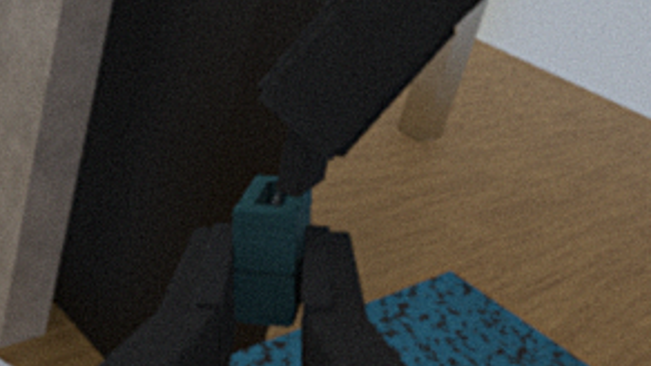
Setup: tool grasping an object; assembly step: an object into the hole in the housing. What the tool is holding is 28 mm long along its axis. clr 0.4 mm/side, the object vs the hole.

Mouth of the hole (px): (274, 193)
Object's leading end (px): (300, 185)
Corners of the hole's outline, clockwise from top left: (267, 180), (294, 182), (282, 206), (252, 204)
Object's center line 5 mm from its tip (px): (305, 161)
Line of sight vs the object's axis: 68°
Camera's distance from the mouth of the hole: 17.1 cm
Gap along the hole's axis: 3.6 mm
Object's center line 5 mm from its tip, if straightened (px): (300, 160)
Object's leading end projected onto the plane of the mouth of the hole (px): (299, 203)

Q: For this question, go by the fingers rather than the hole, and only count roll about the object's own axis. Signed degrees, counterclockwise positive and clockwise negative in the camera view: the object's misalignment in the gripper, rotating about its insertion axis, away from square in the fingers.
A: -14°

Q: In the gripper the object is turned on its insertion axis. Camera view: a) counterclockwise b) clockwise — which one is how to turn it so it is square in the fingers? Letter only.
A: a

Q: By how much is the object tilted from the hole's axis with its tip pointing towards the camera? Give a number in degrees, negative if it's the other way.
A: -3

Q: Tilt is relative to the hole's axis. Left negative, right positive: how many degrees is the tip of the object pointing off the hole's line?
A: -11°

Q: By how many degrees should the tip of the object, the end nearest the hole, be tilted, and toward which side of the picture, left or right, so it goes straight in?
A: 11° to the right

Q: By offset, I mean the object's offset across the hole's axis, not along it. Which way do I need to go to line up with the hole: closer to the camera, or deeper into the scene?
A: Deeper into the scene.

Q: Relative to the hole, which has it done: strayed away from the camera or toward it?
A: toward

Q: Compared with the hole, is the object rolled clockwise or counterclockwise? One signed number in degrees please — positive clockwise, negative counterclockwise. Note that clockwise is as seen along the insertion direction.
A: 14
